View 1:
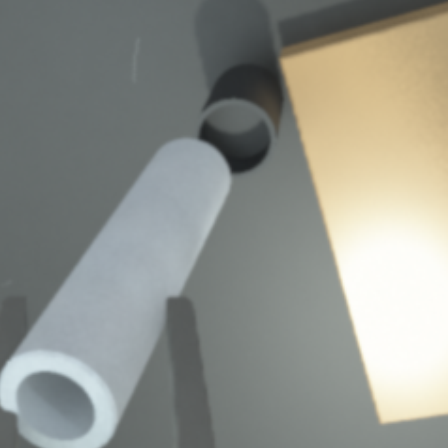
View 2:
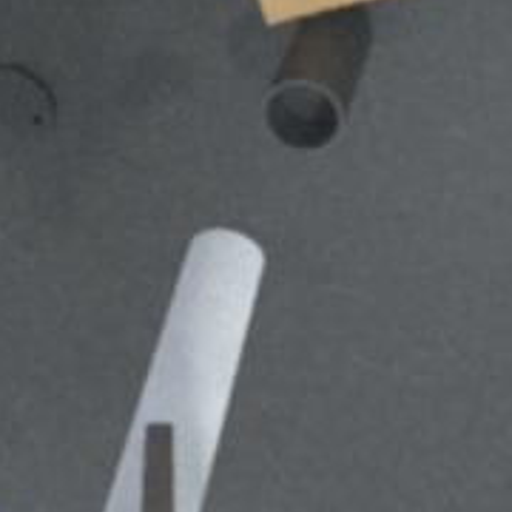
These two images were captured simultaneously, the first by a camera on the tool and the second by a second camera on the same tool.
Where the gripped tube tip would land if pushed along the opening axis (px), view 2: (277, 132)
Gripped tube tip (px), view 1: (189, 176)
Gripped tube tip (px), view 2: (226, 255)
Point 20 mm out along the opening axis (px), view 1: (225, 166)
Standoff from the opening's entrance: 45.2 mm

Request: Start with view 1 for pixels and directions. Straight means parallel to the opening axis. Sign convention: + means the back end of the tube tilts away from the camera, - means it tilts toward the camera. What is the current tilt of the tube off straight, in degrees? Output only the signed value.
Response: +5

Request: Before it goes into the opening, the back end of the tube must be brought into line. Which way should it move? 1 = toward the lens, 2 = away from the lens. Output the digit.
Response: 1

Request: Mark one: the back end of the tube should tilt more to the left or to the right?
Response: right

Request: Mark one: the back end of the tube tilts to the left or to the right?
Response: left
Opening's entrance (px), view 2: (301, 118)
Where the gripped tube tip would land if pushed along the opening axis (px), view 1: (215, 115)
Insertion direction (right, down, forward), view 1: [0.21, -0.37, 0.91]
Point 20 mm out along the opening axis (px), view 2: (281, 169)
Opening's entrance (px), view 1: (234, 139)
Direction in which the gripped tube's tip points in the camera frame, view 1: [0.29, -0.42, 0.86]
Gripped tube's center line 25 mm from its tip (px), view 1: (157, 231)
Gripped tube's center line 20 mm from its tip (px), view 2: (205, 328)

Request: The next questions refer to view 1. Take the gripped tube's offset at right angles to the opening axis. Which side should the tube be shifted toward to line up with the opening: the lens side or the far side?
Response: the far side
